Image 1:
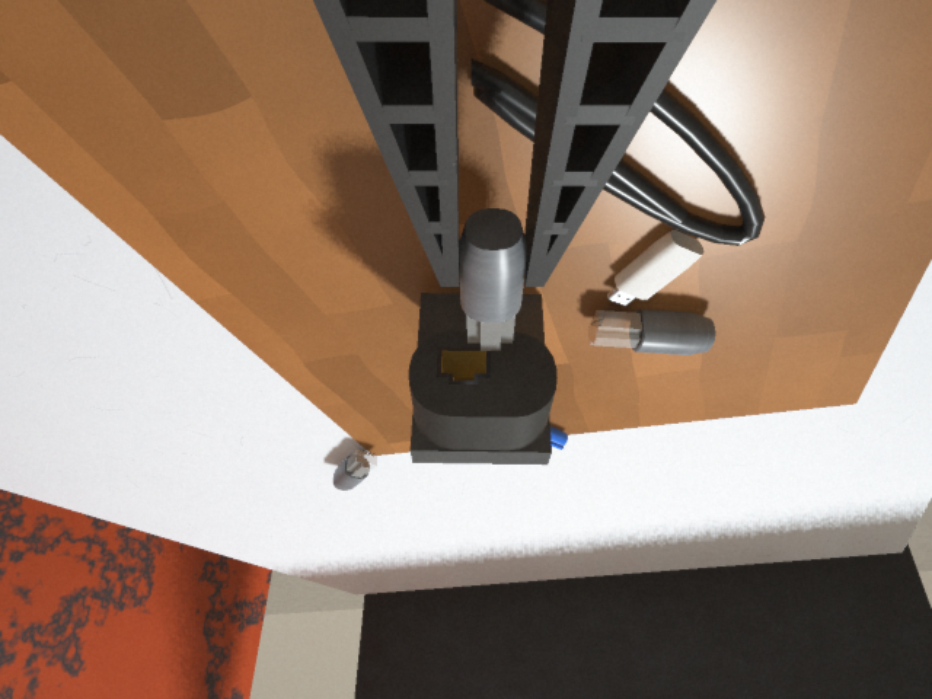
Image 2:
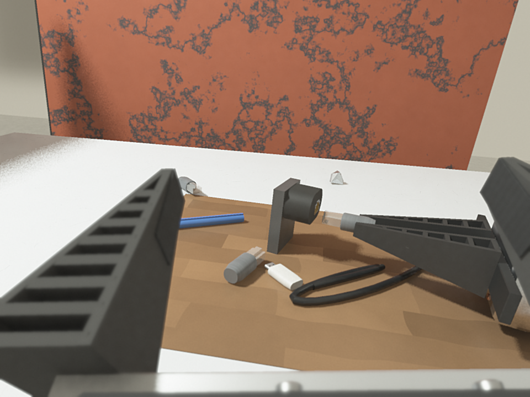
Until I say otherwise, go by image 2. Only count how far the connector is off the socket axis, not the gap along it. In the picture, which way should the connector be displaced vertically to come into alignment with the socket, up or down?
Up
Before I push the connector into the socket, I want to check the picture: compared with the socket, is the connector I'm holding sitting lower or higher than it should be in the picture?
lower
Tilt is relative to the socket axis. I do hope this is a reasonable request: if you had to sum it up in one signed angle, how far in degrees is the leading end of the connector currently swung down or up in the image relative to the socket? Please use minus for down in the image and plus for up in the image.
-2°
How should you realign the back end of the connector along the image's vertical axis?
Tilt it down
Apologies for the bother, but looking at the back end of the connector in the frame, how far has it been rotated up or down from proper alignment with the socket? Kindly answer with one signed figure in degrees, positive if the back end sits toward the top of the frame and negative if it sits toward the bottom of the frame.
+2°
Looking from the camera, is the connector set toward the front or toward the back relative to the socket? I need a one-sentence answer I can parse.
It is set toward the front.
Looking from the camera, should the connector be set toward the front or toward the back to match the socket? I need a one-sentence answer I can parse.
It should be set toward the back.
